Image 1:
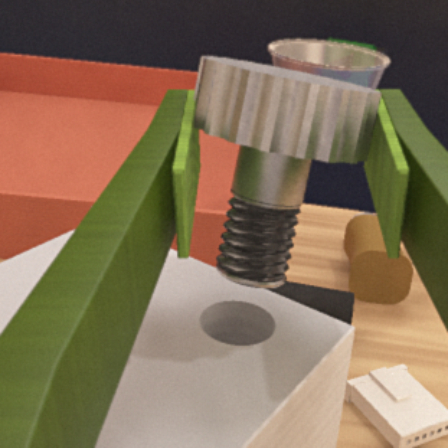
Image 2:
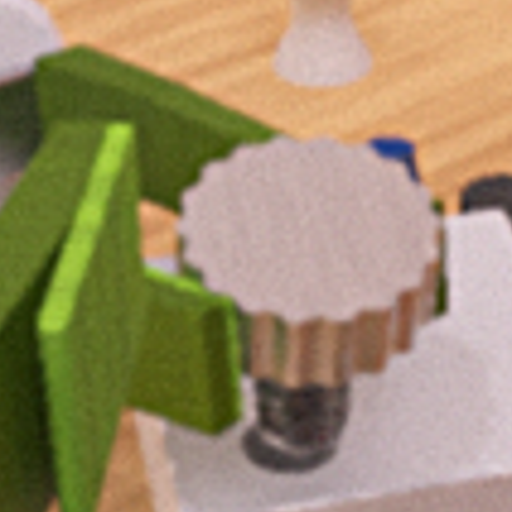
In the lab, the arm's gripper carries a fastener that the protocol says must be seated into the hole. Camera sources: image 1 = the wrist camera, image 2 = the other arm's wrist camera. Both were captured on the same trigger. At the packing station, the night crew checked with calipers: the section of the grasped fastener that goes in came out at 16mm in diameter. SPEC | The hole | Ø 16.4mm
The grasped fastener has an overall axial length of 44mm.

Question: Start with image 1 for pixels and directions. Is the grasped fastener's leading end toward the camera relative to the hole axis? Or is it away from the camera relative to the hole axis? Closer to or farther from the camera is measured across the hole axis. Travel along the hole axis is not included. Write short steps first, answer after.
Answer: Image 1: tip at (250, 274), hole at (237, 322)
Image 2: tip at (300, 415), hole at (290, 441)
Let g be the gap along the axis, d the offset away from image 1's camera, and s the offset to the right in image 1
s ≈ 1.6 mm
In image 1 it looks 10.0 mm out along the axis: 0.83 g + 0.55 d = 10.0
In image 2 it looks 4.0 mm out along the axis: 0.76 g - 0.5 d - 0.42 s = 4.0
Solving: g = 9.1 mm, d = 4.5 mm
Answer: away
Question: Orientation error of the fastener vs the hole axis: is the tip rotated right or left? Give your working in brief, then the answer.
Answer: Tip at (250, 274)
30 mm back along its center line: (278, 139)
If it were straight, that would be at (264, 144)
The difference has a component of 13.3 px right
At about 4.81 px/mm, that's 13.3 / 4.81 = 2.8 mm
Its upper end leans asin(2.8 / 30) = 5° that way, so its tip points left
Answer: left
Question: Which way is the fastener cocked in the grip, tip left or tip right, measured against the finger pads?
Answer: left
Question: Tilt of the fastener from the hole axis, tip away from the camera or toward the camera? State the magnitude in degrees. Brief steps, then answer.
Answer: If it were straight, the fastener would be seen about 60° from end-on
It's seen about 71° from end-on
Its upper end leans 71 - 60 = 11° away from the camera, so its tip points toward the camera
Answer: toward, 11 degrees
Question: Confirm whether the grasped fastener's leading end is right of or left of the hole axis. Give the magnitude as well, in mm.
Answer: right, 1.6 mm
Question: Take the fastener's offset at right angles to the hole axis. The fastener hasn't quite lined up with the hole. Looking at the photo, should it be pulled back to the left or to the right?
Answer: It should be pulled back to the left.
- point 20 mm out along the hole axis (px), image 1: (246, 237)
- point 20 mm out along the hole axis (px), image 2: (288, 346)
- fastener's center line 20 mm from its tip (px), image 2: (304, 334)
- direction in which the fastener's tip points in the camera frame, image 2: [-0.08, 0.73, 0.68]
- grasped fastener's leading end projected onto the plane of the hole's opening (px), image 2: (301, 458)
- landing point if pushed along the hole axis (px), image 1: (246, 311)
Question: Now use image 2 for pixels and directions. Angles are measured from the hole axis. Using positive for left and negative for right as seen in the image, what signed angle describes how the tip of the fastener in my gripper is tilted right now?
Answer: 3°
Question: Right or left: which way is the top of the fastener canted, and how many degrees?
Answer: Right, 3 degrees
